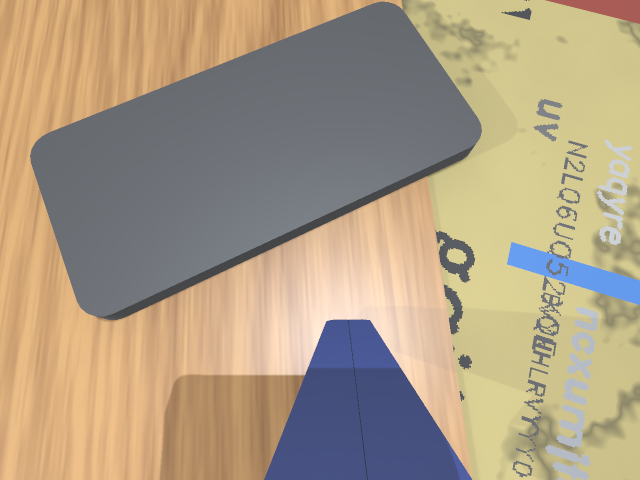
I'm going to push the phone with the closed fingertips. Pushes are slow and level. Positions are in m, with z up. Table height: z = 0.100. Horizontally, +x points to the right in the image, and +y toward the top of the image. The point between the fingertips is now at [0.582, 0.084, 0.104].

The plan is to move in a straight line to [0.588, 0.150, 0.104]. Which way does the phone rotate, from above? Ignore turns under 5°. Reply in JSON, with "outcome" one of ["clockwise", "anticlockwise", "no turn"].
{"outcome": "anticlockwise"}

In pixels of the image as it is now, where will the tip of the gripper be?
[359, 149]

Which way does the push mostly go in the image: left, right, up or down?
up

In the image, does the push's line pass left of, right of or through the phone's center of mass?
Right of it
